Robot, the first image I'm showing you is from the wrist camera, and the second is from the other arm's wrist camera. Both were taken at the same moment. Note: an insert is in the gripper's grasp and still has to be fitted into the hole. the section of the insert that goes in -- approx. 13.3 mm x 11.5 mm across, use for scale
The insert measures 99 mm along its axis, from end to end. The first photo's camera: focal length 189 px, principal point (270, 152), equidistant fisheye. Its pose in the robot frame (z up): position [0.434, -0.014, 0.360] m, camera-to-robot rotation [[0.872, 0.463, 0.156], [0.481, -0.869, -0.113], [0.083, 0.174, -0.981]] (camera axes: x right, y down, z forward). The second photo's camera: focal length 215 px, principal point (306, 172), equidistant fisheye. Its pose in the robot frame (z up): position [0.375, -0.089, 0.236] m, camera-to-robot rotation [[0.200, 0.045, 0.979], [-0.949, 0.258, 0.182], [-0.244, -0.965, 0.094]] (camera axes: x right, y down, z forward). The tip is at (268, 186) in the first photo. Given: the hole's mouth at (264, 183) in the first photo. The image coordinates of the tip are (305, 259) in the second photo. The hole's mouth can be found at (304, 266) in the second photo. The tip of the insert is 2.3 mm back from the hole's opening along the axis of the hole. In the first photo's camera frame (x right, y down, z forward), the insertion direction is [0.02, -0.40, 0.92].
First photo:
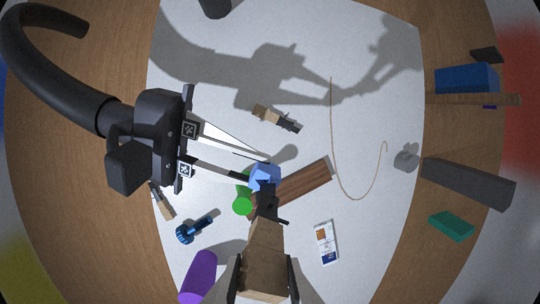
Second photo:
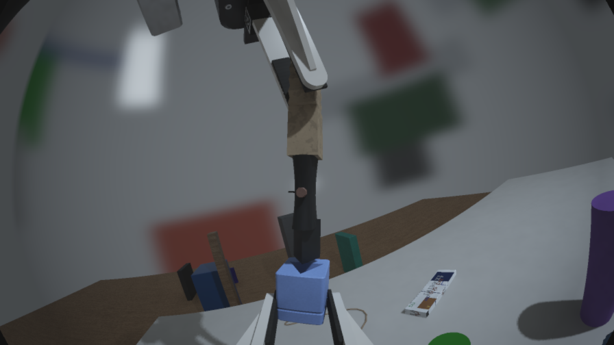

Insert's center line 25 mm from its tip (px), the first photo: (267, 204)
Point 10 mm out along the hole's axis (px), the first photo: (263, 190)
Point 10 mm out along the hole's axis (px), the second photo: (305, 246)
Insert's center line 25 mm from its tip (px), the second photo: (305, 207)
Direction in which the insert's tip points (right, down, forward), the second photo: [-0.01, 1.00, -0.07]
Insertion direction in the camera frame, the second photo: [-0.01, 1.00, -0.07]
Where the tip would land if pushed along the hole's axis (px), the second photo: (305, 263)
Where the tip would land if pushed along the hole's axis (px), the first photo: (268, 185)

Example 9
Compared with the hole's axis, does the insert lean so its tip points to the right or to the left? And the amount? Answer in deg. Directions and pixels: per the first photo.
0°

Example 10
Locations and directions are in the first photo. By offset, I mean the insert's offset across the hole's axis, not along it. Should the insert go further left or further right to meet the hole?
left

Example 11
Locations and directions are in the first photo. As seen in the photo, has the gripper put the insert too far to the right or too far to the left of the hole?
It has put it too far to the right.

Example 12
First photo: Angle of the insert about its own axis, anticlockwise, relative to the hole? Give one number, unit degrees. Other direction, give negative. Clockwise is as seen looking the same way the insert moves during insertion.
0
